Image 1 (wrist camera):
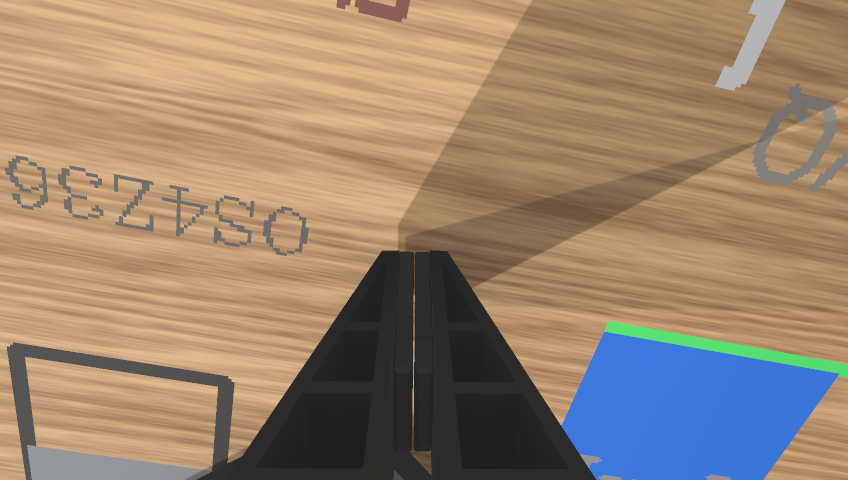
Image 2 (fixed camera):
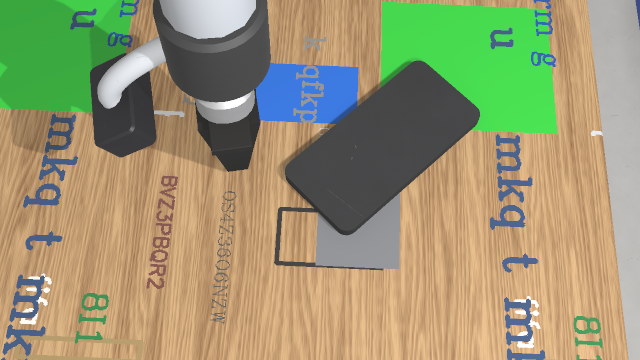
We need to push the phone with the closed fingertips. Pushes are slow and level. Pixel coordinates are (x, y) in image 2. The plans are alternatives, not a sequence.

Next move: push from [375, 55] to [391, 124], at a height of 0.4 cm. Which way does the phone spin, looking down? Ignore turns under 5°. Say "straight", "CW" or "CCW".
CW

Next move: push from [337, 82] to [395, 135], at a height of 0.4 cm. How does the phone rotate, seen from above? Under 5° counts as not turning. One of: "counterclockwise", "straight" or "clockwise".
clockwise

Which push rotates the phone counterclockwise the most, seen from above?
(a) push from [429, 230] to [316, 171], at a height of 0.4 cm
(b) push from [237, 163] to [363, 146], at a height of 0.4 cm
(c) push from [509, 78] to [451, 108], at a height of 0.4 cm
(b)

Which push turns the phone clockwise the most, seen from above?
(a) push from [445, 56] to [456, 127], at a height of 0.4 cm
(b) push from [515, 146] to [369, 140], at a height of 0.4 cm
(a)

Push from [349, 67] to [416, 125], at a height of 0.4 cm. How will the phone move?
It slides, and turns clockwise by about 30° (seen from above).
